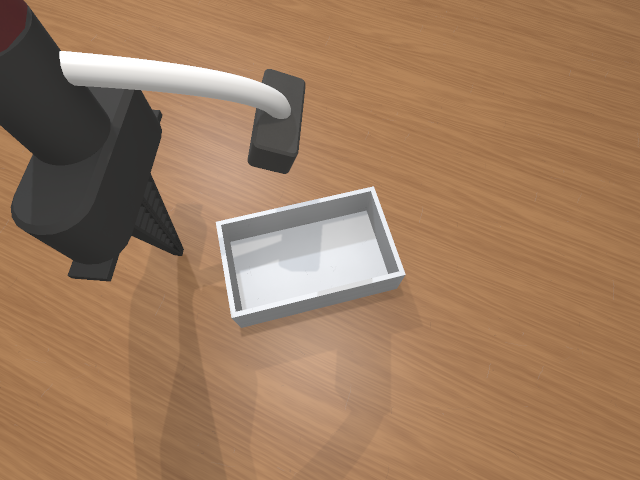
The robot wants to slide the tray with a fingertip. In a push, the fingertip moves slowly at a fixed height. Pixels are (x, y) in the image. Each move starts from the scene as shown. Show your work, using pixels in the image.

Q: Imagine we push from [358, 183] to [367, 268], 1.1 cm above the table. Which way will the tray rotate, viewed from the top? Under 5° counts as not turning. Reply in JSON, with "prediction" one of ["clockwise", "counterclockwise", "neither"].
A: Center of mass: [308, 258]
Looking along the push, its line passes 5.2 cm left of the center of mass.
Pushing on the left turns it clockwise.
Answer: {"prediction": "clockwise"}

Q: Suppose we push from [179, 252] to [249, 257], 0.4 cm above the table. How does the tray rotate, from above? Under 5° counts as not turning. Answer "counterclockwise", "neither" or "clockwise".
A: Center of mass: [308, 258]
The line of the push goes through the center of mass.
That leaves almost no lever to turn it.
Answer: neither

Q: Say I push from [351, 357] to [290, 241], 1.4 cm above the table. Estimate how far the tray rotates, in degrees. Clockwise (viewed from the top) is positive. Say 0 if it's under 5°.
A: Center of mass: [308, 258]
Looking along the push, its line passes 0.7 cm left of the center of mass.
Pushing on the left turns it clockwise.
Answer: 21

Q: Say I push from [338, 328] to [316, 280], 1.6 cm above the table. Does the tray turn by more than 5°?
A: Center of mass: [308, 258]
Looking along the push, its line passes 0.2 cm left of the center of mass.
That leaves almost no lever to turn it.
Answer: No.

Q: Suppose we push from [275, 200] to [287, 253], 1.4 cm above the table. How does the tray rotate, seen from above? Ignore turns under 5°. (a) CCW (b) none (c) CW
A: Center of mass: [308, 258]
Looking along the push, its line passes 1.7 cm right of the center of mass.
Pushing on the right turns it counterclockwise.
Answer: a

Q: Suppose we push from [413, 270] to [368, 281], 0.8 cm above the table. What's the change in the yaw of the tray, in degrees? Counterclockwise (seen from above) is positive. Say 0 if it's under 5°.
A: Center of mass: [308, 258]
Looking along the push, its line passes 3.2 cm left of the center of mass.
Pushing on the left turns it clockwise.
Answer: -10

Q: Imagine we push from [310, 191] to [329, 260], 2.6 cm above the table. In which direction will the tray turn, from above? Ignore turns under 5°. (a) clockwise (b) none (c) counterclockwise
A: Center of mass: [308, 258]
Looking along the push, its line passes 1.6 cm left of the center of mass.
Pushing on the left turns it clockwise.
Answer: a

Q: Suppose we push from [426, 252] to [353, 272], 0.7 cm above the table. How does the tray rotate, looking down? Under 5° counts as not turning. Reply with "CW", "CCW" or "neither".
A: Center of mass: [308, 258]
Looking along the push, its line passes 2.1 cm left of the center of mass.
Pushing on the left turns it clockwise.
Answer: CW
